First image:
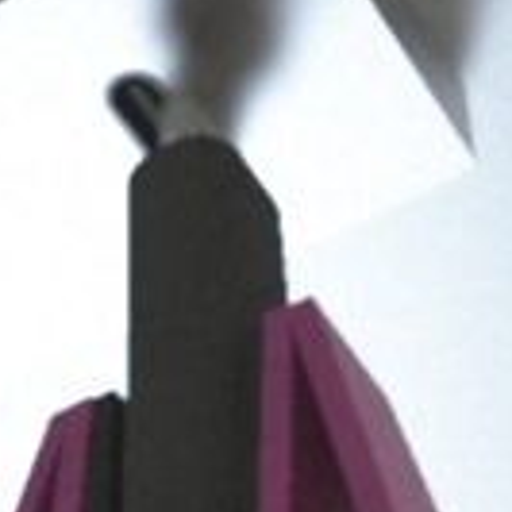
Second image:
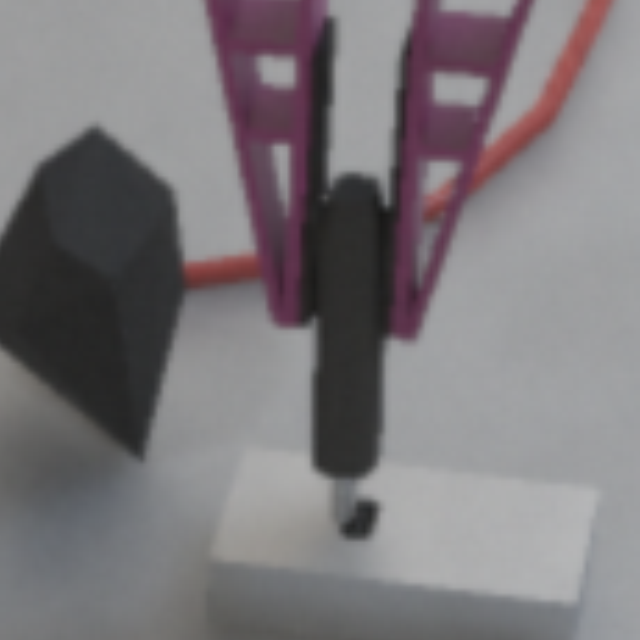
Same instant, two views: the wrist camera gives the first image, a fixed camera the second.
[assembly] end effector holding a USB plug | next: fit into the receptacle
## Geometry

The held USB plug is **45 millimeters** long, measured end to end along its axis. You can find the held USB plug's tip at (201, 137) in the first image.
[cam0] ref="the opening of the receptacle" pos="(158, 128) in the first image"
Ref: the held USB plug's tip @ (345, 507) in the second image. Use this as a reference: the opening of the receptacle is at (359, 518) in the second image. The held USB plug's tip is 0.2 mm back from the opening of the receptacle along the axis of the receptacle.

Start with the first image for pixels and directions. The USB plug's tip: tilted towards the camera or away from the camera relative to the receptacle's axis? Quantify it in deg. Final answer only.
away, 1 degree

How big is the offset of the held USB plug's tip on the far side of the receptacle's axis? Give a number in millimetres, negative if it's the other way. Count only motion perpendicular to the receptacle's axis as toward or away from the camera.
0.5

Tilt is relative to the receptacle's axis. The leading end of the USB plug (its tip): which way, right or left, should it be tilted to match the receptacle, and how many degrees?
Right, 2°

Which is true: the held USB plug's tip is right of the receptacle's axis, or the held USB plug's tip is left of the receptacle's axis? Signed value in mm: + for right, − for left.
2.9

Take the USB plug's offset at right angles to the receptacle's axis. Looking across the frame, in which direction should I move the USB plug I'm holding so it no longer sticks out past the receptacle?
To the left.

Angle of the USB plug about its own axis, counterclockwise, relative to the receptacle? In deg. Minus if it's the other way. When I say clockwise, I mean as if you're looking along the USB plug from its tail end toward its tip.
0
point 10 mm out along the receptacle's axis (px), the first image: (155, 219)
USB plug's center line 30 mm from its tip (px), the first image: (213, 438)
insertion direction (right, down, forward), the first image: [0.01, -0.68, 0.74]
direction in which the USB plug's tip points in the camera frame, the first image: [-0.02, -0.67, 0.74]
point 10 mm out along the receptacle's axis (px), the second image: (364, 450)
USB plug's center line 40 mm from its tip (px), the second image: (353, 222)
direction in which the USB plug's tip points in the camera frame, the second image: [0.05, 0.82, 0.56]
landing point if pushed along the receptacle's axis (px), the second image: (344, 508)
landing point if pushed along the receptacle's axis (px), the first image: (201, 135)
